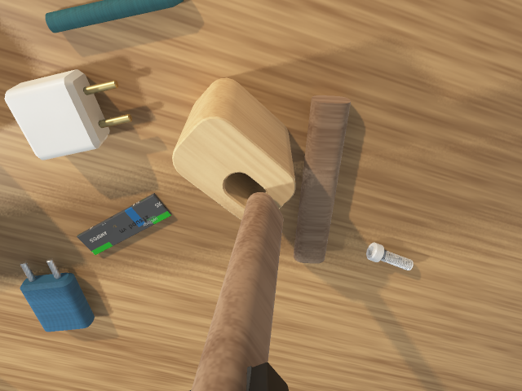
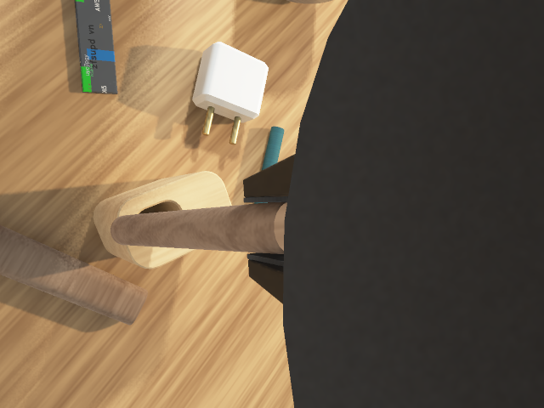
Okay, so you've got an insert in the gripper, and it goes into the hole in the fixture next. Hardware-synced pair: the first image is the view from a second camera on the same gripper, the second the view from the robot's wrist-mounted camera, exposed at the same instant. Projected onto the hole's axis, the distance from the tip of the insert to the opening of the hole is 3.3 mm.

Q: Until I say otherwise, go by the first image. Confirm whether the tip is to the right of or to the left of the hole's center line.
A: Right

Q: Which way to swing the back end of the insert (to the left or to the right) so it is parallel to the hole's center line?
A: Right

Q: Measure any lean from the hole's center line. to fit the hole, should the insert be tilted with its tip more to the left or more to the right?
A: left

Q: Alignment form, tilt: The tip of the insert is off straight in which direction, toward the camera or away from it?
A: The tip is off straight by 5° away from the camera.

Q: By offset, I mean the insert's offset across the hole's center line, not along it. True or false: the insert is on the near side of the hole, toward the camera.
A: False

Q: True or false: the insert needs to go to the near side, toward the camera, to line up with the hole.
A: True

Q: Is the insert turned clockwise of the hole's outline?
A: Yes.

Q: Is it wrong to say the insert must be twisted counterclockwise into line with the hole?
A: No
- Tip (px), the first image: (265, 211)
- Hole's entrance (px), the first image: (245, 191)
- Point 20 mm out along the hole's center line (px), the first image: (244, 215)
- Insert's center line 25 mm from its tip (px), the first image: (259, 239)
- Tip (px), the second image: (134, 229)
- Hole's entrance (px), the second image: (159, 219)
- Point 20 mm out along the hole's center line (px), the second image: (173, 220)
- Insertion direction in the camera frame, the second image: [-0.53, 0.01, 0.85]
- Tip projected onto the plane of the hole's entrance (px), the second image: (133, 228)
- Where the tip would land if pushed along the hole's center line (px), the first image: (265, 208)
